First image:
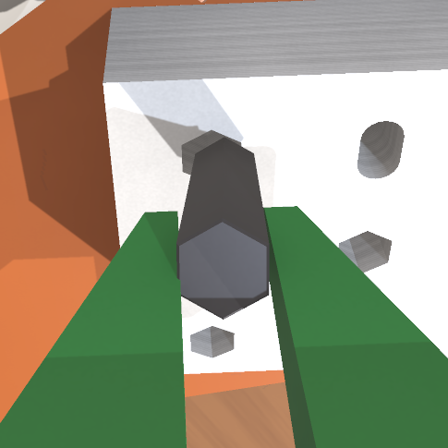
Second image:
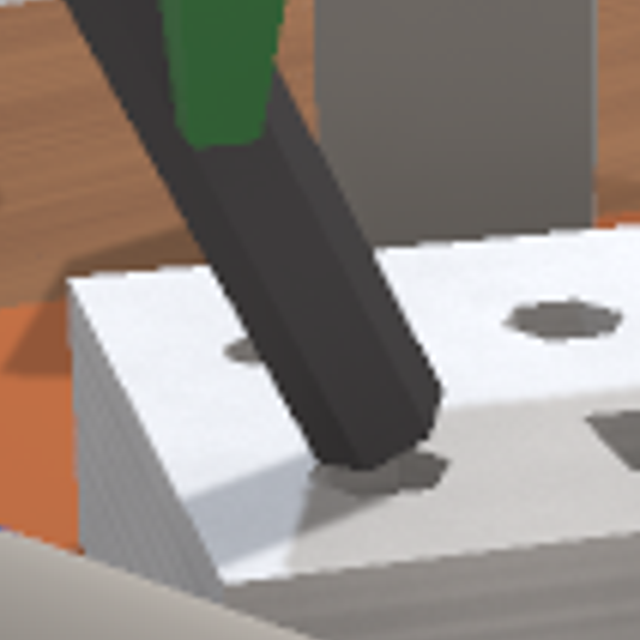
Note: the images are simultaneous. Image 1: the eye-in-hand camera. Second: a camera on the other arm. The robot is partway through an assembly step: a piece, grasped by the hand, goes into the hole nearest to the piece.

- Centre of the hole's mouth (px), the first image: (211, 157)
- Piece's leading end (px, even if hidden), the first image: (224, 169)
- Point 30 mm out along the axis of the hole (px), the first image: (222, 258)
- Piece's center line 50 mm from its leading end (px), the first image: (223, 251)
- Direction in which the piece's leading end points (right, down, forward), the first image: [0.07, -0.13, 0.99]
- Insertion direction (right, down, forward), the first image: [-0.03, -0.55, 0.84]
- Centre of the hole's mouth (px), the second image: (379, 469)
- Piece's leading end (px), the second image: (382, 429)
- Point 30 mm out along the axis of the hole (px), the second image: (376, 181)
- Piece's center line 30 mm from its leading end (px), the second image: (255, 190)
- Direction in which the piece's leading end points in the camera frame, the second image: [0.39, 0.80, 0.46]
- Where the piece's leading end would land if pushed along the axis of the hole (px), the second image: (382, 458)
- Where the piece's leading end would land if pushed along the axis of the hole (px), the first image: (223, 160)
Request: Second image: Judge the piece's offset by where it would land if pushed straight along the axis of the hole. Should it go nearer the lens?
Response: Yes
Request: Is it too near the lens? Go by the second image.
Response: No
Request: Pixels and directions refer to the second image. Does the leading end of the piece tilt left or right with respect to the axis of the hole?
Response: Right
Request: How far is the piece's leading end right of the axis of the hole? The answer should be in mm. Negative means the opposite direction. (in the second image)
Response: 0.3
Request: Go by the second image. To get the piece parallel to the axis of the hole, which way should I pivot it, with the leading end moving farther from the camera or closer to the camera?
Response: Closer
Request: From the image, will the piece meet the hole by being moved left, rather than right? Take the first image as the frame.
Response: Yes
